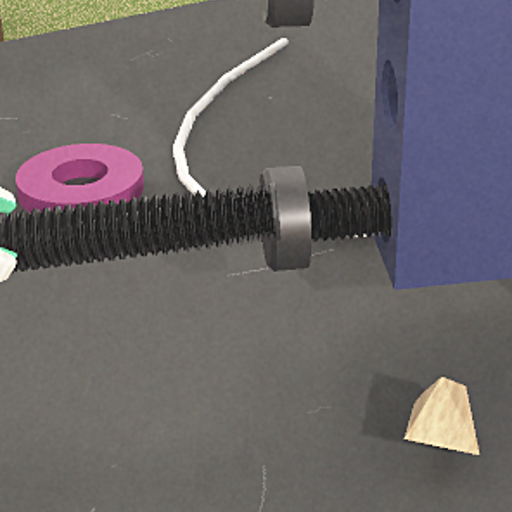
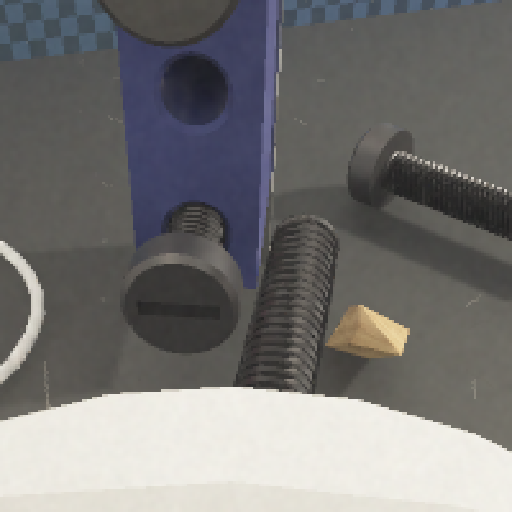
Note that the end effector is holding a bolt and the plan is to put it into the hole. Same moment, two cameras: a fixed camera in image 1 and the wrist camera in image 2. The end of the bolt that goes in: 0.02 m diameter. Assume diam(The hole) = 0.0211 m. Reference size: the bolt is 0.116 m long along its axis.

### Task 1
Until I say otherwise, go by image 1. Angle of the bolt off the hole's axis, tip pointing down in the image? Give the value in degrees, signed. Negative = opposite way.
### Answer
-2
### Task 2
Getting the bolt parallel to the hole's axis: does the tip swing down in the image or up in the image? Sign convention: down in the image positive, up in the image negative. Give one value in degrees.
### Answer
2
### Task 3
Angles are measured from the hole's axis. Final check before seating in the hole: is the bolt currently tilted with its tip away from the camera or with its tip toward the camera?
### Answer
It is tilted with its tip 8° toward the camera.
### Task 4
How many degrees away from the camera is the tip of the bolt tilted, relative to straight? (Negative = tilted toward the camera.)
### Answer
-8°
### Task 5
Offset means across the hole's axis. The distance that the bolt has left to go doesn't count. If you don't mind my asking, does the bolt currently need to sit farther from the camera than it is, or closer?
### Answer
farther
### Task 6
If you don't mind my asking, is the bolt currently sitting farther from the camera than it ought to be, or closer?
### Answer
closer
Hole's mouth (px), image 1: (389, 94)
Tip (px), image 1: (278, 210)
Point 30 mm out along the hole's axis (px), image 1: (305, 99)
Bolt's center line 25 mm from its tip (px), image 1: (200, 219)
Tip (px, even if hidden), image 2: (306, 241)
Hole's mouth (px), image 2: (193, 94)
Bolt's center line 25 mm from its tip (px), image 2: (293, 299)
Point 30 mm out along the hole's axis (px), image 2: (179, 139)
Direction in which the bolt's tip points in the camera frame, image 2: [0.19, -0.78, 0.59]
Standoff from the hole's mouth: 44.8 mm
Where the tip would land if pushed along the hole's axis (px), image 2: (310, 167)
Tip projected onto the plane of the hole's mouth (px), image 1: (412, 199)
